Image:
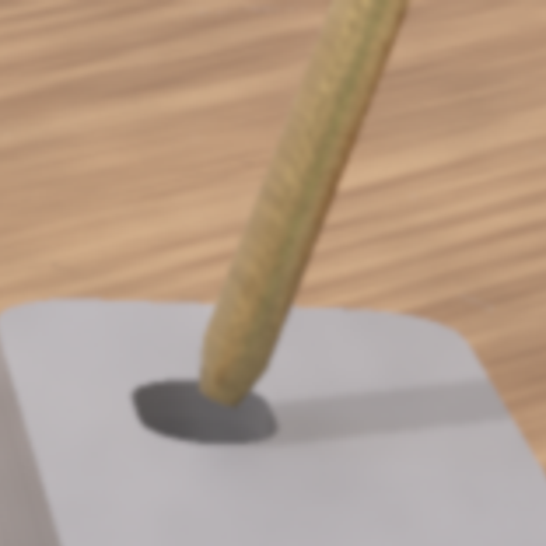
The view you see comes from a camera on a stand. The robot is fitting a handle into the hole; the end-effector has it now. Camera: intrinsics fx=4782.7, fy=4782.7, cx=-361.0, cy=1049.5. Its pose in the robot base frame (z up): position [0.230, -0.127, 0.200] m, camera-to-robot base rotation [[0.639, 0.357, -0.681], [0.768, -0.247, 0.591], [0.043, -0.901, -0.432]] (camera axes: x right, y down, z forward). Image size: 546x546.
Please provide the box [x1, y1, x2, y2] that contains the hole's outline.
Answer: [131, 379, 278, 444]

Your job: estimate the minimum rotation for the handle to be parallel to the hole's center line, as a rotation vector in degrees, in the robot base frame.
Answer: [18, -5, 0]

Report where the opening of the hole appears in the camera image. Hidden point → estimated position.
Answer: (204, 411)

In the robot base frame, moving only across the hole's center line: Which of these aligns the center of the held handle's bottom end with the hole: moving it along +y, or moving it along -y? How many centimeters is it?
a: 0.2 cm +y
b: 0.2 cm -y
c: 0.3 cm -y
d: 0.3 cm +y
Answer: d

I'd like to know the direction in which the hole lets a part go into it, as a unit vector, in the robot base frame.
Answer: [0.00, 0.00, -1.00]

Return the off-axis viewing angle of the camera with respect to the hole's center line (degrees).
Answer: 72.4

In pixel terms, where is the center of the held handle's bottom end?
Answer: (217, 397)

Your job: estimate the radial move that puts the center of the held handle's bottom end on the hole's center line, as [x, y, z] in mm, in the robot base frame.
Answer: [-4.4, 3.2, 0.0]

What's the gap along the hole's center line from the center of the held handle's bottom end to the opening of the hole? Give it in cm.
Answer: 0.3 cm

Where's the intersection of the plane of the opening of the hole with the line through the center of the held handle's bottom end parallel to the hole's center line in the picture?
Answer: (214, 431)

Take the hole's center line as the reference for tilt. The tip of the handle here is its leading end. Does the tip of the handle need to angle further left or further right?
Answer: Further right

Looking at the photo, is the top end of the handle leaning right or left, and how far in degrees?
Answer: Right, 15.6°

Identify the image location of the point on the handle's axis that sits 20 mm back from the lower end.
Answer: (303, 177)

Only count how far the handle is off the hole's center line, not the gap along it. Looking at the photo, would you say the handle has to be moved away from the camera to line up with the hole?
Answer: Yes

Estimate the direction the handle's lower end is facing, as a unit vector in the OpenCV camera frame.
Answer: [-0.33, 0.90, 0.29]

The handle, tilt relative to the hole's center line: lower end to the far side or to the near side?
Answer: near side

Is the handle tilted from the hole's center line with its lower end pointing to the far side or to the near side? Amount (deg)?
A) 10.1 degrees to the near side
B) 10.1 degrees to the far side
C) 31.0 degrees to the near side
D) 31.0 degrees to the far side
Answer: A

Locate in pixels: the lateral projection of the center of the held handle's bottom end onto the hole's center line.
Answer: (207, 378)
